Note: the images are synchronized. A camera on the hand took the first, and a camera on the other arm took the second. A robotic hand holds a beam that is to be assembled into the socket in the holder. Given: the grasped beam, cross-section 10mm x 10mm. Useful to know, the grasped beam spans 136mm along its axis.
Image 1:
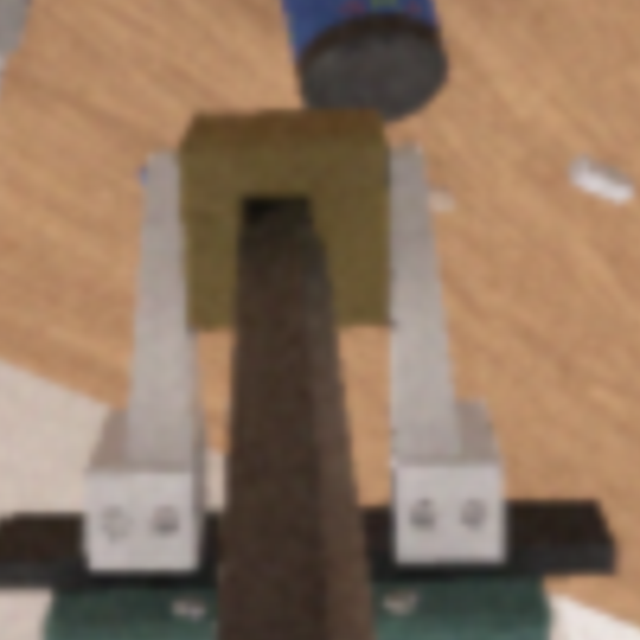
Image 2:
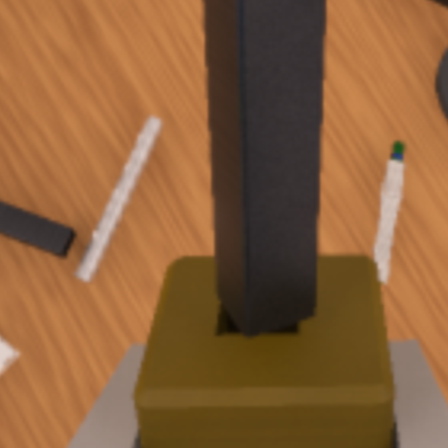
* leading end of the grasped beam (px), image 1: (283, 242)
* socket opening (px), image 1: (276, 230)
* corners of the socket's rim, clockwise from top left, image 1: (239, 196), (311, 194), (313, 263), (242, 265)
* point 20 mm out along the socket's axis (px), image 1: (271, 270)
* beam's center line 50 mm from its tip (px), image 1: (287, 368)
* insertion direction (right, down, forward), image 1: [-0.03, -0.33, 0.94]
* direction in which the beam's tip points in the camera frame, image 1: [-0.07, -0.34, 0.94]
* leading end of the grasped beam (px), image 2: (265, 304)
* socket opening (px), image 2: (259, 308)
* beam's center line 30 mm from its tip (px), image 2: (264, 91)
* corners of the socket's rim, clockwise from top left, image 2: (222, 284), (299, 283), (298, 333), (215, 335)
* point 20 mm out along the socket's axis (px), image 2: (251, 176)
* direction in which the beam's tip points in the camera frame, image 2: [-0.03, 0.86, 0.52]
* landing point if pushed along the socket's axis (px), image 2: (266, 314)
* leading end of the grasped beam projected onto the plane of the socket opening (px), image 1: (283, 239)
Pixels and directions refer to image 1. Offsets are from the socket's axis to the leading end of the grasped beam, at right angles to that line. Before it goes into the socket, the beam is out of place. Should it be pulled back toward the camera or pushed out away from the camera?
Pulled back
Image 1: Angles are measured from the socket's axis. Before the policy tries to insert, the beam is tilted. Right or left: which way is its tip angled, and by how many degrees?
Left, 2 degrees
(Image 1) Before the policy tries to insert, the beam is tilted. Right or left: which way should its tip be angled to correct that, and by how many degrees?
Right, 2 degrees
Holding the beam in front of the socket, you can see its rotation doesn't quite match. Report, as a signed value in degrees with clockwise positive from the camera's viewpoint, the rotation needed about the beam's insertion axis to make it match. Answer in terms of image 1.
+28 degrees
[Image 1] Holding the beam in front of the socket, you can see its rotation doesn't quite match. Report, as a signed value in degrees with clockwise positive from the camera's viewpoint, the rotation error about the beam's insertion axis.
-28 degrees
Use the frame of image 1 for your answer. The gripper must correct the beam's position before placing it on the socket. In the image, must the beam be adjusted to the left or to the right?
To the left
